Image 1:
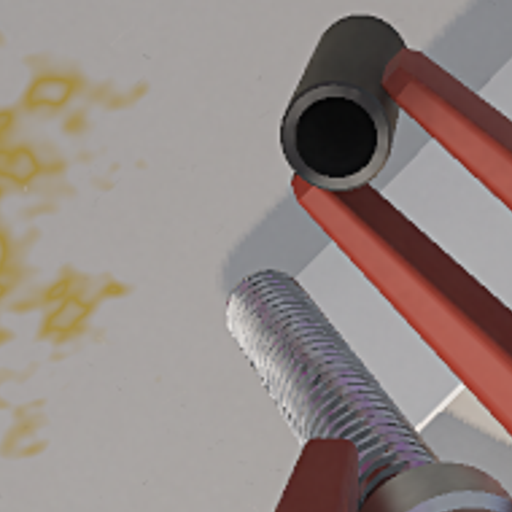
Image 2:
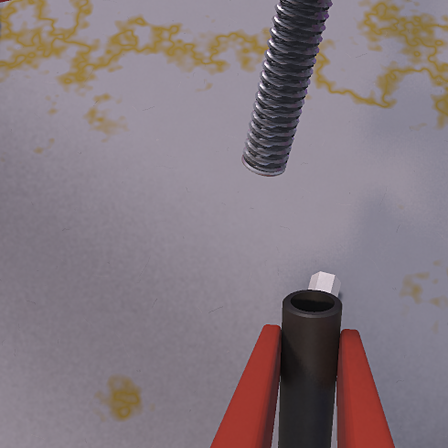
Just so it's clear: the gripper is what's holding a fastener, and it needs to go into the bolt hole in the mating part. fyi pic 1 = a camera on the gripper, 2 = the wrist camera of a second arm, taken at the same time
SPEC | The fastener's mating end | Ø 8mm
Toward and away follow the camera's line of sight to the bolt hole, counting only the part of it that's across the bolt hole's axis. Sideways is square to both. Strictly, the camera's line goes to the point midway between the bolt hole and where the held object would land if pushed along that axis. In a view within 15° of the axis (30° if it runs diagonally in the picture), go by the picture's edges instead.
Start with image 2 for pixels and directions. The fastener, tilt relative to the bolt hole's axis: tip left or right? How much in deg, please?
13 degrees left
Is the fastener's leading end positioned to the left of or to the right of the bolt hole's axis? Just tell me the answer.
left
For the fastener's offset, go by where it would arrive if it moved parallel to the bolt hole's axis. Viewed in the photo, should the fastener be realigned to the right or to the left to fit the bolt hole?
Right
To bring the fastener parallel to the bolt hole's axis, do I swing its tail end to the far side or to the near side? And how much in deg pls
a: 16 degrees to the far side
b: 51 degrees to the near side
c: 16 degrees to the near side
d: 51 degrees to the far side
a
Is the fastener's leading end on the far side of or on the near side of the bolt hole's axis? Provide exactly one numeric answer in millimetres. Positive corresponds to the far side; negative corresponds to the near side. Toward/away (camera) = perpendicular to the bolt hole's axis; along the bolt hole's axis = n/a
-2.7
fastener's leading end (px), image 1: [265, 308]
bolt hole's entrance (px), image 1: [335, 137]
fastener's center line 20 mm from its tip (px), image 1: [320, 386]
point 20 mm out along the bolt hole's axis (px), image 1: [317, 190]
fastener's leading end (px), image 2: [263, 164]
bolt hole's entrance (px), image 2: [312, 301]
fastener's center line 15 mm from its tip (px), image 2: [284, 80]
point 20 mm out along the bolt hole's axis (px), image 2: [318, 203]
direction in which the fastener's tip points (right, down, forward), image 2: [-0.25, 0.70, 0.67]
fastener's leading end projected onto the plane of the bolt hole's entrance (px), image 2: [261, 306]
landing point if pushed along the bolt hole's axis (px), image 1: [296, 222]
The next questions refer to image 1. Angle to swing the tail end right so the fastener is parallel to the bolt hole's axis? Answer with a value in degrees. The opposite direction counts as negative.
-19
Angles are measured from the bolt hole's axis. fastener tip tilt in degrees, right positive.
-19
